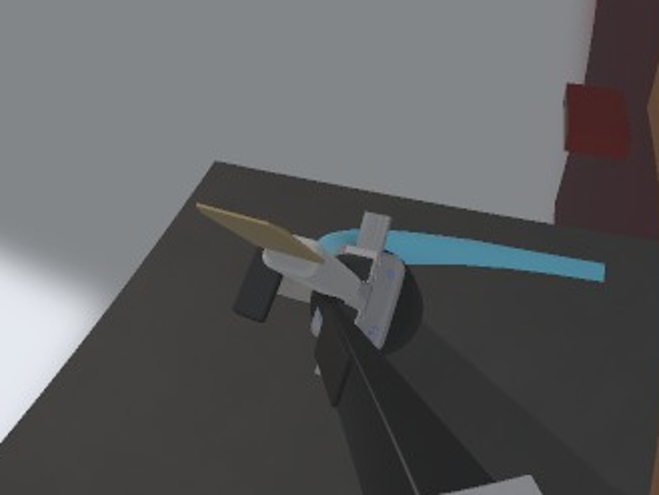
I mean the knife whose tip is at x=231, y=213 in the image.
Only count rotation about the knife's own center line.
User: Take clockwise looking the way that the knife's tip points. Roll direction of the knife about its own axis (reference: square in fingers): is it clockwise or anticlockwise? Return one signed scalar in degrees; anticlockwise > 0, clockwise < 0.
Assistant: +1
